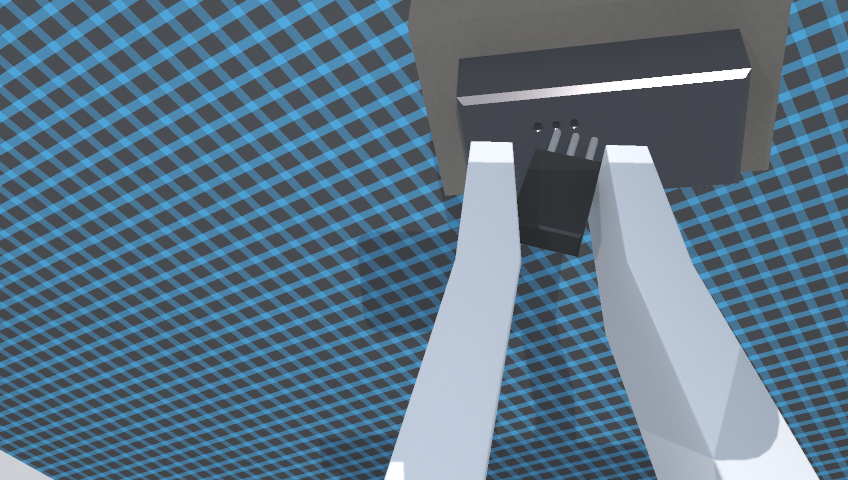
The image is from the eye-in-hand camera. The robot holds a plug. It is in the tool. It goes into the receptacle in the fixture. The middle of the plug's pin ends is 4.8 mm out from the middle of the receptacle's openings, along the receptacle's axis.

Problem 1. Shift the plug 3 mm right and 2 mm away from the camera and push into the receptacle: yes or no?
No. That move goes the wrong way. Tilt the plug's rear end 12° right and 7° away from the camera, pivoting on its tip. Twist it 12° counterclockwise, as seen from its rear end. Shift the plug 3 mm left and 2 mm away from the camera. Then push it straight in.
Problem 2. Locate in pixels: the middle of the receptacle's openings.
(556, 125)
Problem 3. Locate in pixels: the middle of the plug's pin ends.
(576, 136)
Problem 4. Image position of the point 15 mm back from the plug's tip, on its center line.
(555, 202)
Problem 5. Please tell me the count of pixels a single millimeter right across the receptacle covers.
7.1
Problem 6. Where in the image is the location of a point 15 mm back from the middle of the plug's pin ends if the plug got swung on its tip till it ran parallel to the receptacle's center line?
(581, 214)
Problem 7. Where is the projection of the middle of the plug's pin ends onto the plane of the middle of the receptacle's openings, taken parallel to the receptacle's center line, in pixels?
(574, 113)
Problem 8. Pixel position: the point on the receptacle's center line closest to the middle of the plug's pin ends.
(557, 147)
